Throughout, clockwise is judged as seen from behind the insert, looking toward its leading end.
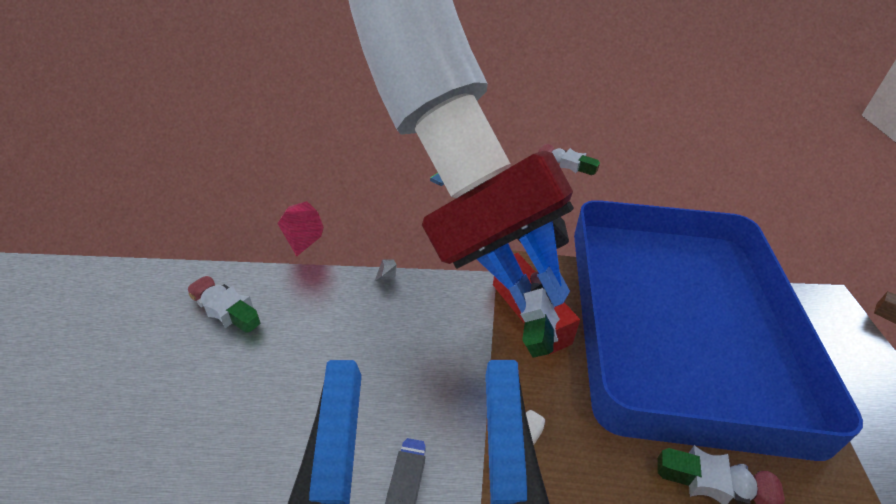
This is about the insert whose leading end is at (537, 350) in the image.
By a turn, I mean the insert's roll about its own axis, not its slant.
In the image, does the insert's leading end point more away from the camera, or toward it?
toward
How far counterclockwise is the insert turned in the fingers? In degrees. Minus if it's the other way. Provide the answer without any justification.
7.7
